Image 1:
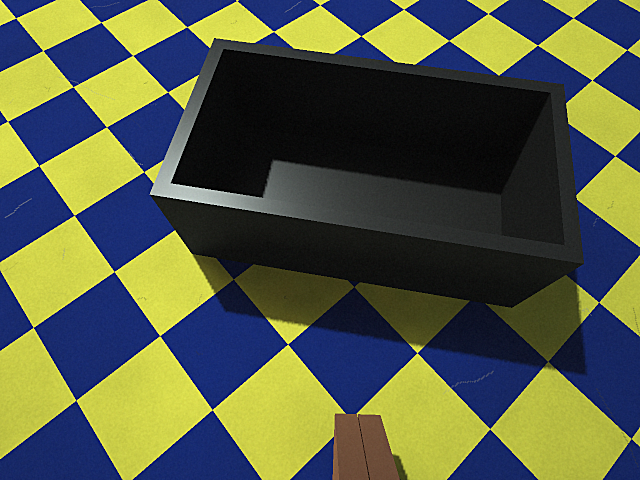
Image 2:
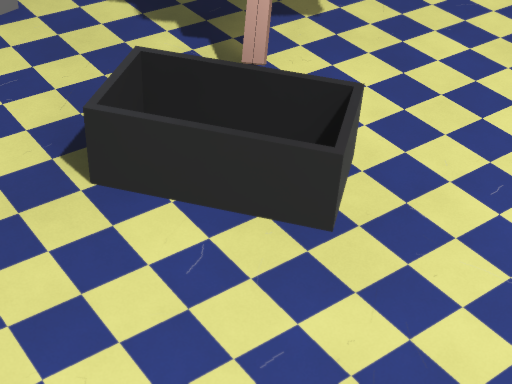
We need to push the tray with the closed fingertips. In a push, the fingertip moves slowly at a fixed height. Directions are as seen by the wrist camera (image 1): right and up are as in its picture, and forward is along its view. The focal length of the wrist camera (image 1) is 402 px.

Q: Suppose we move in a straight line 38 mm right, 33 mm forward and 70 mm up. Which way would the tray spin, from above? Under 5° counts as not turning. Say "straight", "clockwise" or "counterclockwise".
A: counterclockwise
